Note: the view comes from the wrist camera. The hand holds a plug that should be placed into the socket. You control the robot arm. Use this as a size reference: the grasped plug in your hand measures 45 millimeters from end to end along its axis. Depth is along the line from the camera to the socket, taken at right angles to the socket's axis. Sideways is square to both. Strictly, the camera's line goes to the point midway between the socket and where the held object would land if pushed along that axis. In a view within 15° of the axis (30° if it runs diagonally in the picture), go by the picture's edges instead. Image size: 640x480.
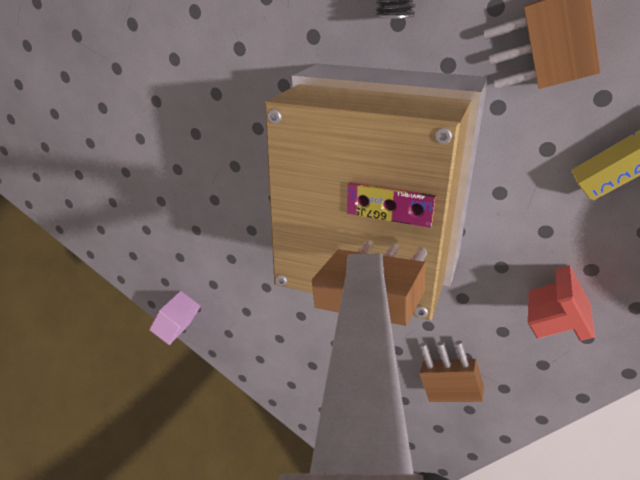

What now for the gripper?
Tilt the plug's back end 3.8° right, pivoting on its tip. Twist it 5.6° clockwise, as seen from its back end. Move the plug 11.2 mm left and 13.6 mm towards the camera. Then push it straight in.
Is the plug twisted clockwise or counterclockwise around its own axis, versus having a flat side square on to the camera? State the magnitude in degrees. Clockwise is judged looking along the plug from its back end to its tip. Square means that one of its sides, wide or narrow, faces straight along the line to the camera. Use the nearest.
30.3° counterclockwise
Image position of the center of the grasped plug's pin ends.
[394, 247]
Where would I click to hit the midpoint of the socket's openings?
[388, 205]
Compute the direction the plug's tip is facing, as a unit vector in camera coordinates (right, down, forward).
[0.42, -0.44, 0.79]
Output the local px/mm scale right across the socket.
2.3
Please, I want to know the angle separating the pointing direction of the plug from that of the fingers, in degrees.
20.8
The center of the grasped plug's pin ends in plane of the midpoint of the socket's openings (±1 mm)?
No
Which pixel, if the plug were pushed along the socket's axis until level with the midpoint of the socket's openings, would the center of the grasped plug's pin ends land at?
[398, 241]
